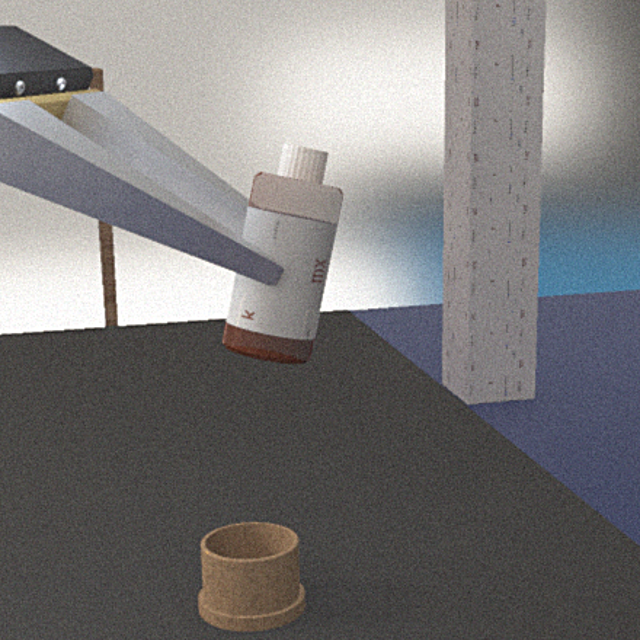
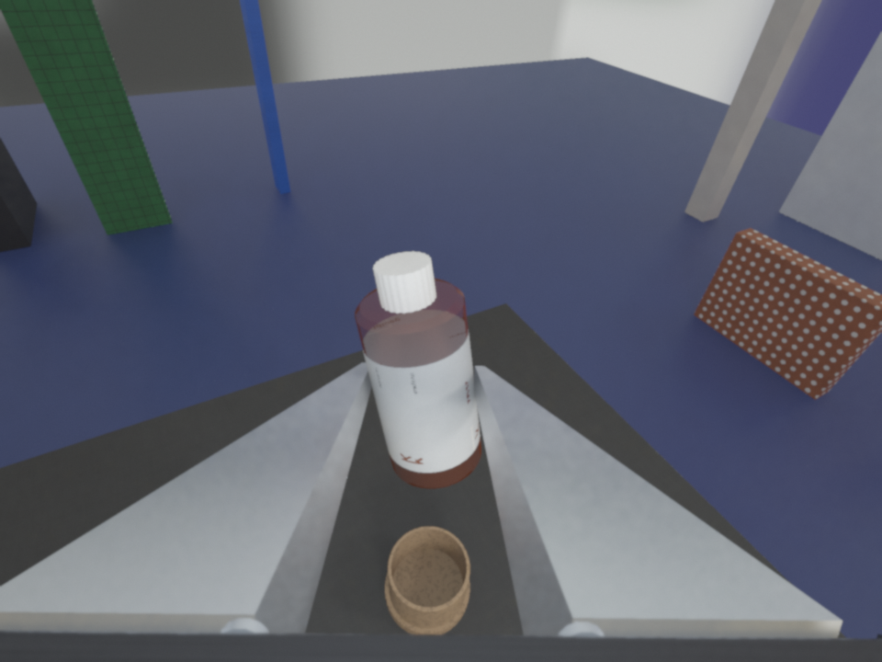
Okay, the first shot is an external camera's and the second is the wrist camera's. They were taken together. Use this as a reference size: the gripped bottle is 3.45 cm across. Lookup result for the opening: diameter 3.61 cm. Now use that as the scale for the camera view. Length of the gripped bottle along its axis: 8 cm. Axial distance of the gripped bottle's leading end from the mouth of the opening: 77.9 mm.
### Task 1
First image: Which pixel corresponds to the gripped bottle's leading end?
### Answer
(265, 355)
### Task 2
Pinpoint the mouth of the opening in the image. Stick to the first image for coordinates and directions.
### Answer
(249, 540)
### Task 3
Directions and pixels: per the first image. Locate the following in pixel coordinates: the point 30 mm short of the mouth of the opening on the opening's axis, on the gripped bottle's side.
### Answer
(247, 470)
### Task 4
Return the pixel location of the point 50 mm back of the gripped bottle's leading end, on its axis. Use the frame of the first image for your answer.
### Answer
(290, 226)
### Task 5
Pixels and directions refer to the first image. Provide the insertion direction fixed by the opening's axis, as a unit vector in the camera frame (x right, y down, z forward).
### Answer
[0.01, 0.96, 0.26]
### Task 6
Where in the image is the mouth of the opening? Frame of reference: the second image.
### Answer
(429, 565)
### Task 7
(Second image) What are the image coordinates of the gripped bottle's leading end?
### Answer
(436, 455)
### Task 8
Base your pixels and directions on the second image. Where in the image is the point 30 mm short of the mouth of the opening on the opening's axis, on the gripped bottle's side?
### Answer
(431, 536)
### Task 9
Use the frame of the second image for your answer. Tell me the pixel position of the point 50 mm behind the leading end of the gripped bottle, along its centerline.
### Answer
(417, 347)
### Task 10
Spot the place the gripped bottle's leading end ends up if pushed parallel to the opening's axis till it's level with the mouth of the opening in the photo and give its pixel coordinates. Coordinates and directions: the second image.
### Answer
(430, 546)
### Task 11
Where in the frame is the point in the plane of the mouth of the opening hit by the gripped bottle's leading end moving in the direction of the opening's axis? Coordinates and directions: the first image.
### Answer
(271, 543)
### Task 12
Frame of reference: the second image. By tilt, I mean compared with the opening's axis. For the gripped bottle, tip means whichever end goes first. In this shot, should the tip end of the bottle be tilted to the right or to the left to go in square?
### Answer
It should be tilted to the left.
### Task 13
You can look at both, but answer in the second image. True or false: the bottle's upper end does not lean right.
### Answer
true
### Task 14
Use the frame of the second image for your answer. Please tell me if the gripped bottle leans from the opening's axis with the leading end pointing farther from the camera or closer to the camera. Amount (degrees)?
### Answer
closer, 10 degrees
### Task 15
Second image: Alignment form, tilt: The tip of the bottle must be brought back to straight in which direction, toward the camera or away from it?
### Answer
The tip must be brought back 10° away from the camera.
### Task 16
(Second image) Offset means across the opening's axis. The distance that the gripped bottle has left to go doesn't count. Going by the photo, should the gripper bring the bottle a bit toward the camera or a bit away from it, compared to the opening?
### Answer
A bit toward the camera, 9.1 mm.
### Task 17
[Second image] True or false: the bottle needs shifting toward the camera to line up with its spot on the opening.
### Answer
True
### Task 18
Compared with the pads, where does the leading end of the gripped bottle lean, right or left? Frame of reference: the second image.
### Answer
right
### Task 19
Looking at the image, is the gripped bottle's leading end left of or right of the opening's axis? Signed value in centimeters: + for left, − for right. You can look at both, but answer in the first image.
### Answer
-0.85
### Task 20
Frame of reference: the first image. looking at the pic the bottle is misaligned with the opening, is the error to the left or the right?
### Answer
to the right
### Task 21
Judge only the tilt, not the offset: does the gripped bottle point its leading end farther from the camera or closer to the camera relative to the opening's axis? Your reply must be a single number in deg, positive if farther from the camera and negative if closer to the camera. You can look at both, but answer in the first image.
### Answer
-6
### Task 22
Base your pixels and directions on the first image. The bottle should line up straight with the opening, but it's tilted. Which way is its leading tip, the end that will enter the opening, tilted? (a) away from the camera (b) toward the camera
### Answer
b
